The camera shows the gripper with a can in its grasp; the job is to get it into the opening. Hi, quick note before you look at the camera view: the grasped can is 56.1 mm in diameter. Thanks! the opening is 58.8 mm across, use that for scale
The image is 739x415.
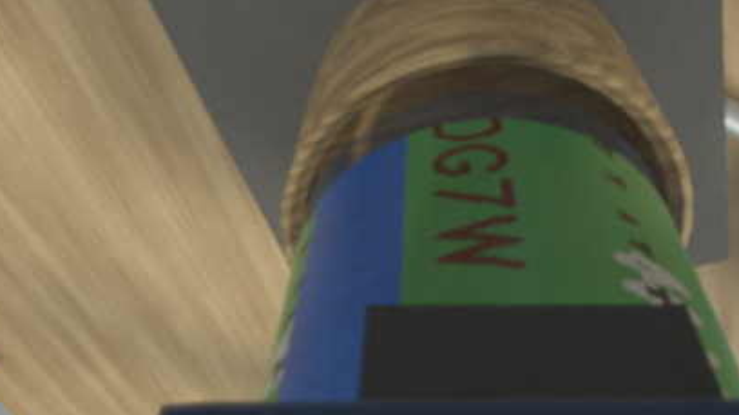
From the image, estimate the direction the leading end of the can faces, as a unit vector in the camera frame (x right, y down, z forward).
[-0.02, -0.64, 0.76]
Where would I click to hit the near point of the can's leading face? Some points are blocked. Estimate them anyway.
x=465, y=99
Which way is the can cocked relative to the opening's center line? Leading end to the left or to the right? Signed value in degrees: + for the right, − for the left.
0
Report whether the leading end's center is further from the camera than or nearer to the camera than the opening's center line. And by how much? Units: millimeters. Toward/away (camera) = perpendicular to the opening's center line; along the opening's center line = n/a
0 mm
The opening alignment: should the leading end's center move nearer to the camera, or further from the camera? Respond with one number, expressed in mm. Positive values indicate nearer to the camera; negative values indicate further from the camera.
0
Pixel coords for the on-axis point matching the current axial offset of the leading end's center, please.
x=487, y=253
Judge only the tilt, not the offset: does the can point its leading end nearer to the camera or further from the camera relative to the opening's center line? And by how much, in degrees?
0°
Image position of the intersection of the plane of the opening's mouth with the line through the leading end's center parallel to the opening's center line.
x=481, y=243
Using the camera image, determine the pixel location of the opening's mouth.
x=487, y=245
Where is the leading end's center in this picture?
x=482, y=251
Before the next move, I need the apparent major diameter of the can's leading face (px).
331 px
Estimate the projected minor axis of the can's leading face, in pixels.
266 px
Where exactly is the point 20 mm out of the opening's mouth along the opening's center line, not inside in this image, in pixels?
x=496, y=330
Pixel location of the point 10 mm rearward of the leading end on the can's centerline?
x=486, y=292
